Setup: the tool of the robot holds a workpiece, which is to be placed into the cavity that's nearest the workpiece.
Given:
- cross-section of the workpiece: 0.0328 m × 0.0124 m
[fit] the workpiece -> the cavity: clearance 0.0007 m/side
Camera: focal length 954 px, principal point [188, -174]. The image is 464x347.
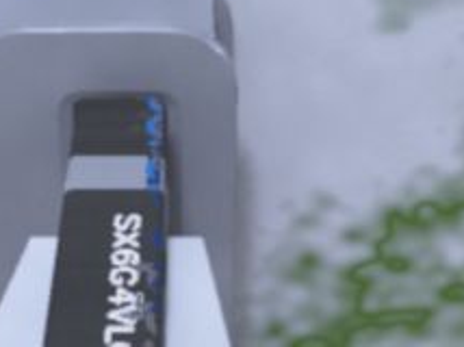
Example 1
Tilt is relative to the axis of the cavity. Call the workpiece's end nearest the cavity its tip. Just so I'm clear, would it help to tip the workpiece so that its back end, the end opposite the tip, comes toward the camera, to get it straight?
Yes

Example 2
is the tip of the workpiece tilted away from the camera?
no

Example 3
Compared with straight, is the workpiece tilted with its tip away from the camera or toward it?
It's tilted with its tip toward the camera.

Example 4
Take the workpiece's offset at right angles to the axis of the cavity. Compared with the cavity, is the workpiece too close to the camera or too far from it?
Too close

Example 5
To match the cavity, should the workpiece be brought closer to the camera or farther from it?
Farther

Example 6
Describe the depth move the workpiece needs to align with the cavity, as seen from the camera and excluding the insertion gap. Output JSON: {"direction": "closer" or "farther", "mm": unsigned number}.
{"direction": "farther", "mm": 4.6}
